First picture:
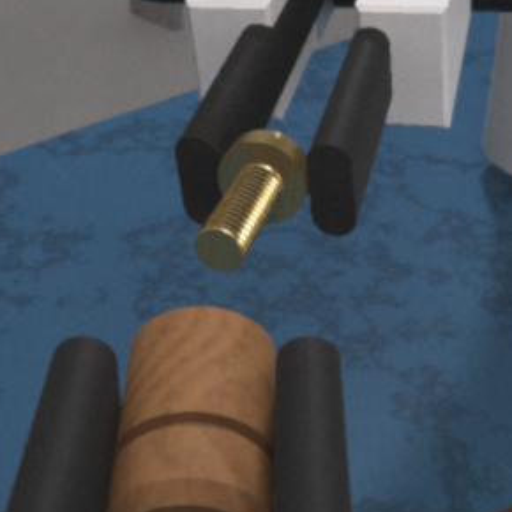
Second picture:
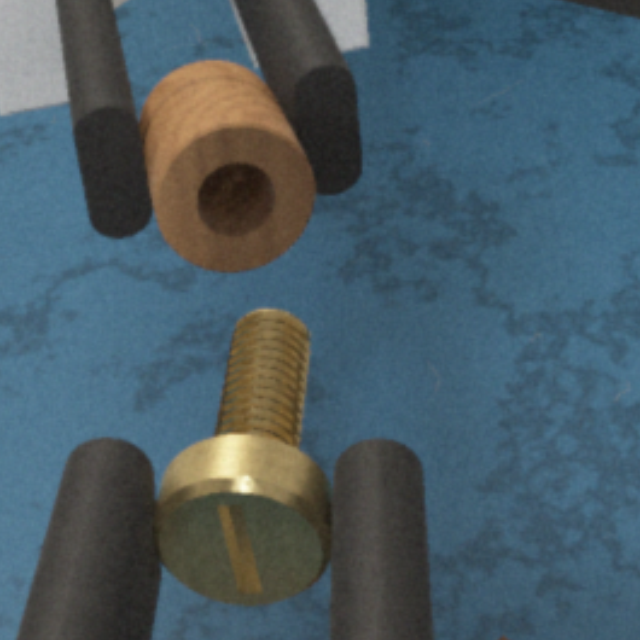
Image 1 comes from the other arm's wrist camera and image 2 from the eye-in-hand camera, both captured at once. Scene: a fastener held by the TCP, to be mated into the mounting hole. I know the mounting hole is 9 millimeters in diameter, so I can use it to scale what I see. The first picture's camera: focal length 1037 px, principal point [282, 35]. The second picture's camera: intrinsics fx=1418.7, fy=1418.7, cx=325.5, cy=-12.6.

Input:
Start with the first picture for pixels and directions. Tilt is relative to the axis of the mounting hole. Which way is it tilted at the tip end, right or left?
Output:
left
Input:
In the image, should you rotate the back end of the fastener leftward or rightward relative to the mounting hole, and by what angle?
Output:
Leftward, 18°
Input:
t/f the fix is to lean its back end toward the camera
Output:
true
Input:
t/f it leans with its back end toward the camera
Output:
false
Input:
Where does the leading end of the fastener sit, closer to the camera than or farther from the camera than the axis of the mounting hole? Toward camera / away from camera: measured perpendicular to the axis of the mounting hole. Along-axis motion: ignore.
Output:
Farther
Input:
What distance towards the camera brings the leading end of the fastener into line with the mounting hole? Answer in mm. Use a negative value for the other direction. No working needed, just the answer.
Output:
4.9
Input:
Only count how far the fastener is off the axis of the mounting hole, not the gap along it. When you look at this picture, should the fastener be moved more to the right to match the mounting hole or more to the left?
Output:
left
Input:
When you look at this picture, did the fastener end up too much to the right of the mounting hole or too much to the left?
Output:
right
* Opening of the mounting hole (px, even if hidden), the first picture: [203, 354]
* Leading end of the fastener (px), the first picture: [218, 250]
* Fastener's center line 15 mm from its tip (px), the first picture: [250, 199]
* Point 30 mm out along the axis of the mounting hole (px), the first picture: [216, 192]
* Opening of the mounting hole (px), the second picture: [236, 199]
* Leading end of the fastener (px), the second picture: [271, 337]
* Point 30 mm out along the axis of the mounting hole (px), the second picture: [283, 326]
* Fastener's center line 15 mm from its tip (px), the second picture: [254, 452]
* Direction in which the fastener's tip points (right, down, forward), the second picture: [0.07, -0.47, 0.88]
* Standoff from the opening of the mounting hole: 22.8 mm
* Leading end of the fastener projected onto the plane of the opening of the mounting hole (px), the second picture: [238, 239]
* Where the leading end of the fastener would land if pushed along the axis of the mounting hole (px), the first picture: [209, 379]
